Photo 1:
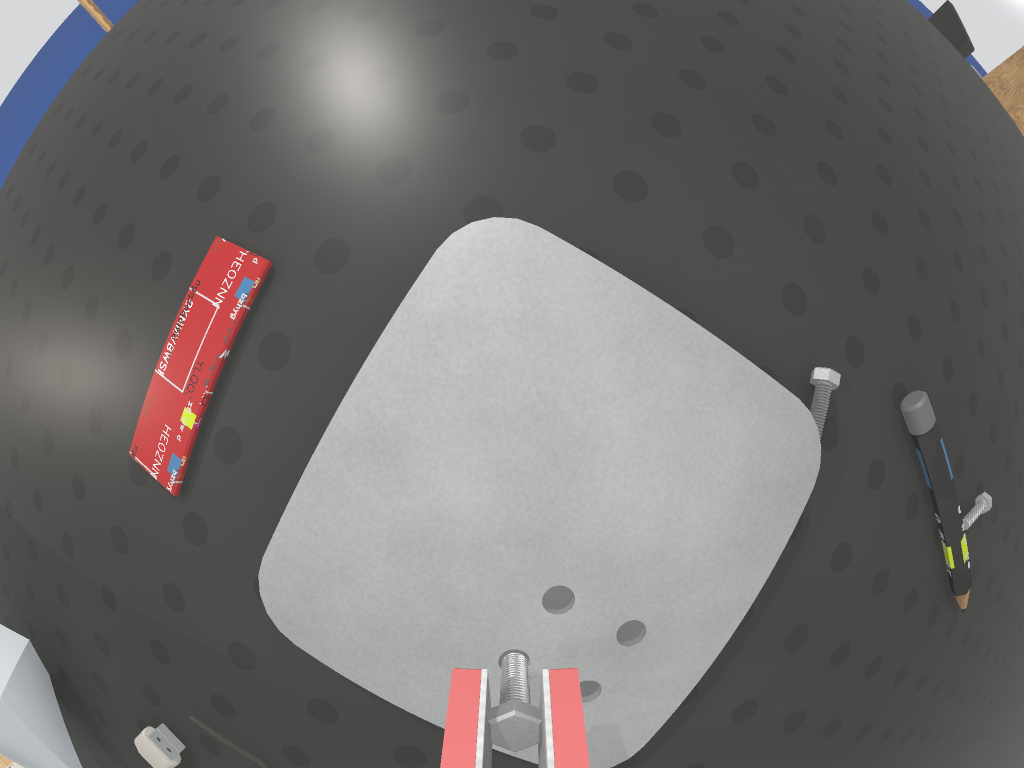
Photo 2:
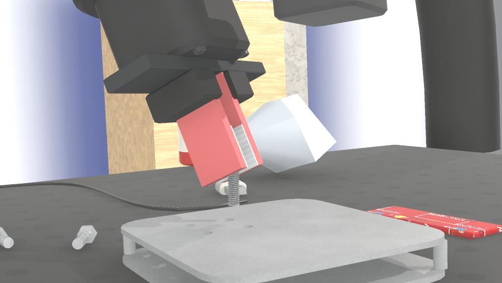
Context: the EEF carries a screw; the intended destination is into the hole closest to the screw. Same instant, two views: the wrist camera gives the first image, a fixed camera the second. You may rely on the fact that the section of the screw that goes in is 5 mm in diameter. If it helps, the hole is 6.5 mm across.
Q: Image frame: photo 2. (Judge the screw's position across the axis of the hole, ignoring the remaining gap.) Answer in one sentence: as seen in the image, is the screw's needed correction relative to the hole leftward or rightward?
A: Its needed correction is leftward.
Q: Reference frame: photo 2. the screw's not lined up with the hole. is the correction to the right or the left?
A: to the left
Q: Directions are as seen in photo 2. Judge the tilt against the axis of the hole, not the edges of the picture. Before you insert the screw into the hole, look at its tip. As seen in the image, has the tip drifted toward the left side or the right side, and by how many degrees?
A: The left side, 2 degrees
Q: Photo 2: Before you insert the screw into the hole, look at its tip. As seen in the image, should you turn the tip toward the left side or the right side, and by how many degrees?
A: The right side, 2 degrees
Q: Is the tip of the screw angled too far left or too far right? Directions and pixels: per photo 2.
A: Too far left
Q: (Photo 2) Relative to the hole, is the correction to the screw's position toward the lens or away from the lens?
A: Away from the lens
